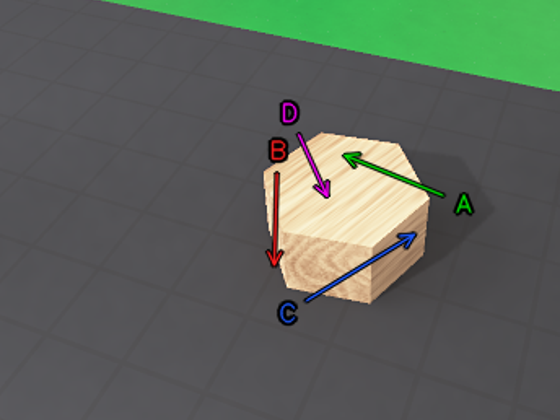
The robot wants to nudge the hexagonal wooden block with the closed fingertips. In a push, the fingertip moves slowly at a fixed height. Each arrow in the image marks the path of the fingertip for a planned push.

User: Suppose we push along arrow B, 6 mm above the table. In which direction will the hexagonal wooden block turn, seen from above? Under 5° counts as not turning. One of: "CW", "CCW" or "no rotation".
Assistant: CCW
